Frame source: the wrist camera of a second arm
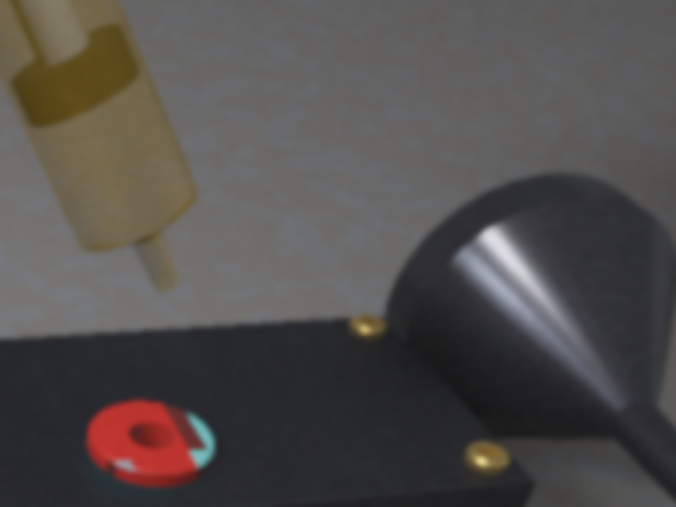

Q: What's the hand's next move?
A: Swing the gripped item's top 31° to the right, pivoting on its lower end. Move the gripped item 1.4 mm to the right and 1.8 mm further from the camera. Then guide it straight in.
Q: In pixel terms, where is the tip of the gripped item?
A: [168, 286]
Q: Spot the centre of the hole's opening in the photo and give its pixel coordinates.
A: [151, 435]
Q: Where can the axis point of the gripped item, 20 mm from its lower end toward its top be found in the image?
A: [111, 158]
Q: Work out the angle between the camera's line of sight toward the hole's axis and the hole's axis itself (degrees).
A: 56
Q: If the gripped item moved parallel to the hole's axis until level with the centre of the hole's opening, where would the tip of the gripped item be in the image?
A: [141, 440]
